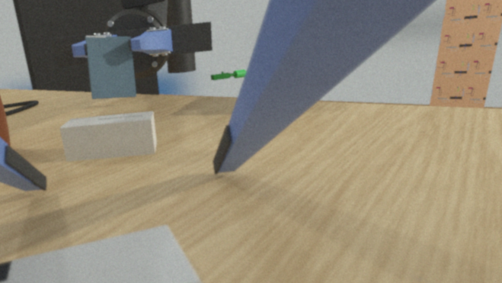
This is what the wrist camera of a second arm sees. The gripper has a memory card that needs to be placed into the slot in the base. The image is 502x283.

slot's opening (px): (119, 117)
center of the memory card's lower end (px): (114, 97)
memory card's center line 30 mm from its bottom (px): (108, 40)
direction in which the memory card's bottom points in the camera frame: [0.09, 0.99, 0.09]
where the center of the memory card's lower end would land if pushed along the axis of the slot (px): (117, 116)
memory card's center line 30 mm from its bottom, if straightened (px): (106, 38)

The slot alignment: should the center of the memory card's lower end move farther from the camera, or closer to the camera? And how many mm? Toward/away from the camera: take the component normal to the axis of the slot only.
Can't tell exactly from this view: somewhere between 8.0 mm closer and 4.0 mm farther. I'd look again from closer, or from another side.

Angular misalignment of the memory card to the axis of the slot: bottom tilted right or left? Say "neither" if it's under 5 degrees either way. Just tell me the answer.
neither

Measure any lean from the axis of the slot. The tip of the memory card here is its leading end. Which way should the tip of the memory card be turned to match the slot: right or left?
Right

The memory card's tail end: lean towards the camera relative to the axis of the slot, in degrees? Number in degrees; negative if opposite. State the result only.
-14

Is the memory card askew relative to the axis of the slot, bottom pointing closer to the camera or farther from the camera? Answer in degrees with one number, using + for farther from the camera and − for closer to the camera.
-14

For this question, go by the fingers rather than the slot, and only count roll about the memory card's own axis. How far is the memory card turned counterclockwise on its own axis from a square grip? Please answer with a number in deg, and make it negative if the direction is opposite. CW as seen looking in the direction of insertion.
25

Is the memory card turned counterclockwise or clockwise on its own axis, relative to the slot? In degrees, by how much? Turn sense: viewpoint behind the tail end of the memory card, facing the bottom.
counterclockwise, 25 degrees

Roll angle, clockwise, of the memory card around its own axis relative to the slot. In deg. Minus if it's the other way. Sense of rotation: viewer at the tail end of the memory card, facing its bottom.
-25
